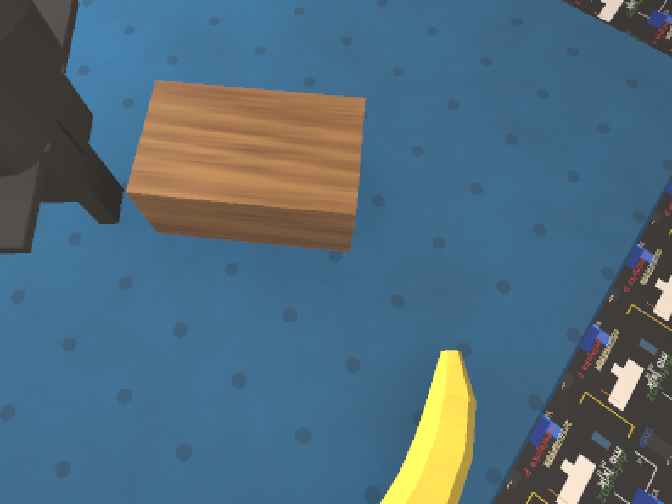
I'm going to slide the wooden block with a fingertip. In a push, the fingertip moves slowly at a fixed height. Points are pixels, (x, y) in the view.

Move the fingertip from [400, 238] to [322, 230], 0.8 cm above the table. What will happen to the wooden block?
It slides, and turns clockwise by about 5° (seen from above).
